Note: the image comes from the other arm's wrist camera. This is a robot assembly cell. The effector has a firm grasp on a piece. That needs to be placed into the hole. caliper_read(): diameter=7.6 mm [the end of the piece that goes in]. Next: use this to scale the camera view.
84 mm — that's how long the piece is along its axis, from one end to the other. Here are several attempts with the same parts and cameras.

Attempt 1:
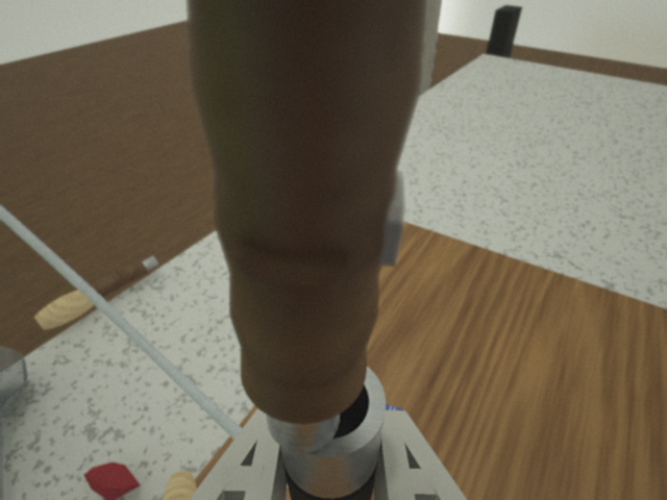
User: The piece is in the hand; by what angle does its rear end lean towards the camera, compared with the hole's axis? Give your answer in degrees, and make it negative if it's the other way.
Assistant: 1

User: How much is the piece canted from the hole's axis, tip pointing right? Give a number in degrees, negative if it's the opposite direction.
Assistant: -3
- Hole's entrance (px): (329, 399)
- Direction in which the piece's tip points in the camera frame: [-0.06, 0.75, 0.66]
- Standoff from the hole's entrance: 0 mm

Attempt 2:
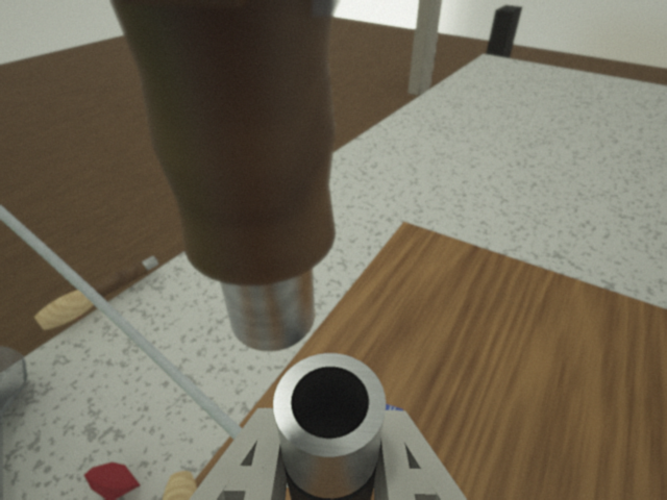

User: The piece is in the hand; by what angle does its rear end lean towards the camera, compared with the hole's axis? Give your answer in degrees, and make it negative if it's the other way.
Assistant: 0

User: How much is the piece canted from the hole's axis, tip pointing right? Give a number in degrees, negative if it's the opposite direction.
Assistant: 0
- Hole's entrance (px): (329, 399)
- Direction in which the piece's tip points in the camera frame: [0.00, 0.76, 0.65]
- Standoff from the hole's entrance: 13 mm

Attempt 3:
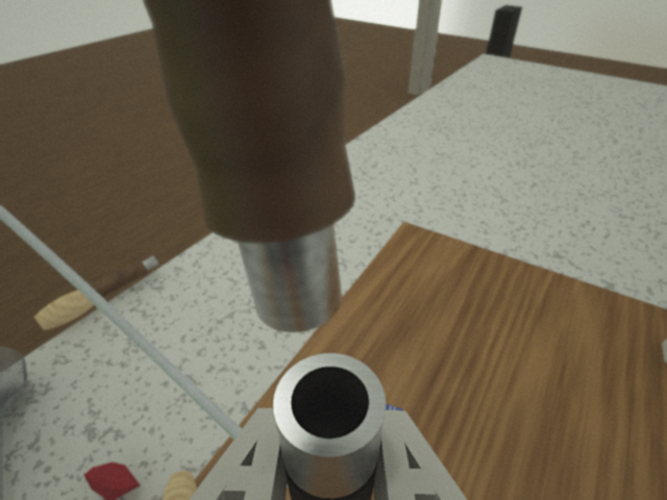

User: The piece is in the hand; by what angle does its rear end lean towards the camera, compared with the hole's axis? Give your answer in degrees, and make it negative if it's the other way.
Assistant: -7

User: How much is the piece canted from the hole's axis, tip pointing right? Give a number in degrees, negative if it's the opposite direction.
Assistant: 5
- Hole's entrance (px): (329, 399)
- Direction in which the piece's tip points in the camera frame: [0.10, 0.83, 0.55]
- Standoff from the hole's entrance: 15 mm

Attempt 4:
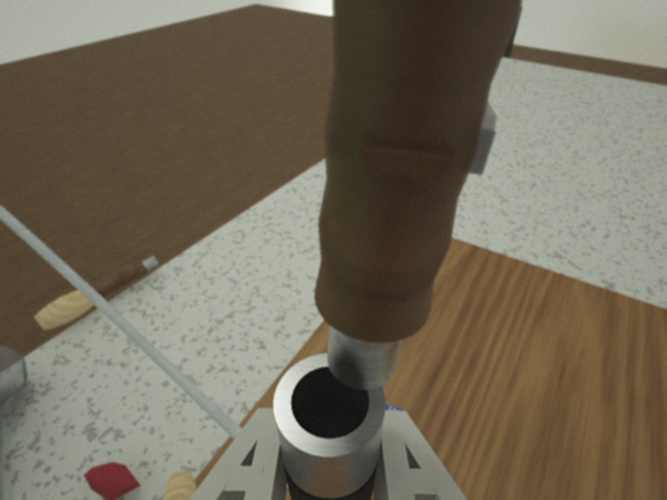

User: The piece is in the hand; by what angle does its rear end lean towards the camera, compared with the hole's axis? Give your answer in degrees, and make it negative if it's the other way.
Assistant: -3

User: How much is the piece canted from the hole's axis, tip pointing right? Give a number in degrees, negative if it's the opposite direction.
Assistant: -4
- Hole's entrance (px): (329, 399)
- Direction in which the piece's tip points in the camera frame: [-0.07, 0.79, 0.61]
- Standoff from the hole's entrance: 3 mm

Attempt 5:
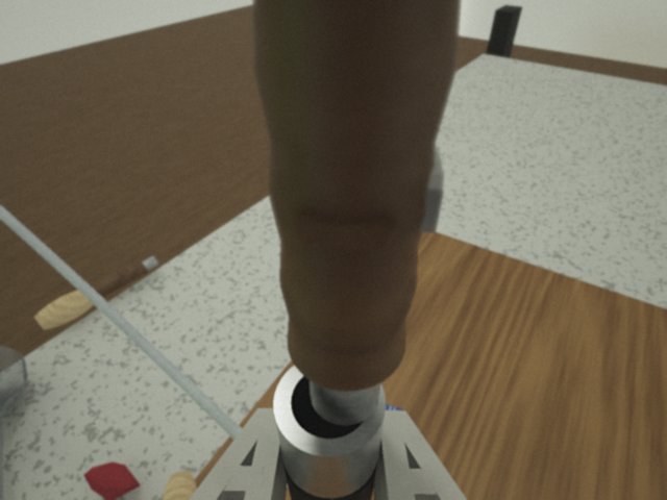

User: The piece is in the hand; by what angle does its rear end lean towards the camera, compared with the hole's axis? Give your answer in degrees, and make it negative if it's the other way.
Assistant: 0

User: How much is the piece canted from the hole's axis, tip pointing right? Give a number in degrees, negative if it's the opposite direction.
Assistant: 0
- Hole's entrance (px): (329, 399)
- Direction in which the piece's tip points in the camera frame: [0.00, 0.76, 0.65]
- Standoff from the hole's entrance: 0 mm

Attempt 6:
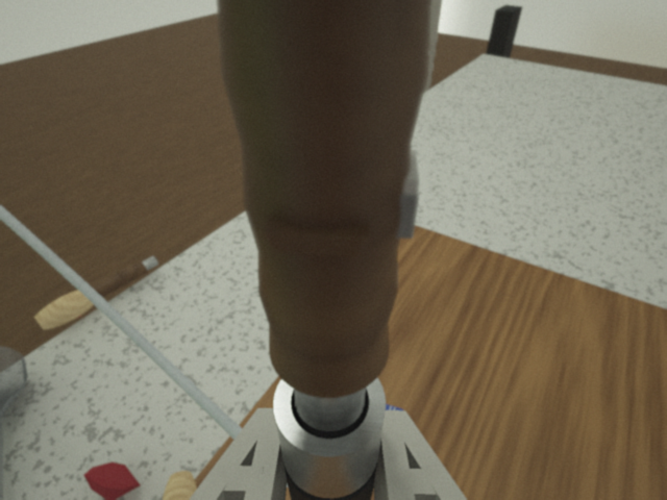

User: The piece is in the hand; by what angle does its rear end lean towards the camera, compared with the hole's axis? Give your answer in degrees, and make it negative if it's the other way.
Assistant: 0

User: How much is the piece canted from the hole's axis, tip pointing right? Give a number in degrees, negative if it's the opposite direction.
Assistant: 0
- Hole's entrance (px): (329, 399)
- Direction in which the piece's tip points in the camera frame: [0.00, 0.76, 0.65]
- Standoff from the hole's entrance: 0 mm

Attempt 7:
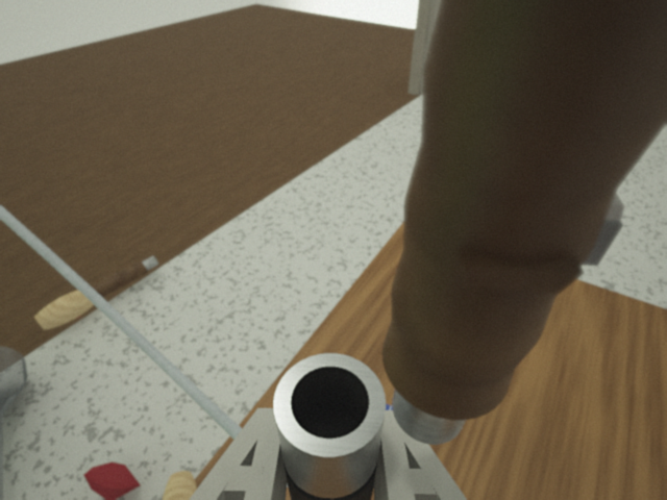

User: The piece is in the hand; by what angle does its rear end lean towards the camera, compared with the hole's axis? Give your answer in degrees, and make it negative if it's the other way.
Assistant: 3

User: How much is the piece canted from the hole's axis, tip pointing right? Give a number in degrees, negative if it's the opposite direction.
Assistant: -1
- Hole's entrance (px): (329, 399)
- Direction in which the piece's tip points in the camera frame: [-0.01, 0.72, 0.69]
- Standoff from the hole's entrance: 1 mm

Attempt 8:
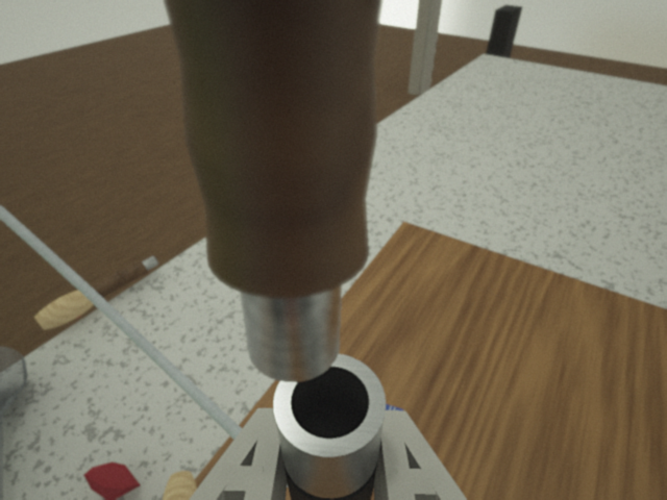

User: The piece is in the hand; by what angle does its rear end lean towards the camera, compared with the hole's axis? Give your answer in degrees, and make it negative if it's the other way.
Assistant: -7

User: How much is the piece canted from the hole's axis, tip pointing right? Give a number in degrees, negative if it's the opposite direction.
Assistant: -1
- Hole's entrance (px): (329, 399)
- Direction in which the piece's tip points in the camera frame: [-0.02, 0.84, 0.55]
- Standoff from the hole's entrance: 13 mm
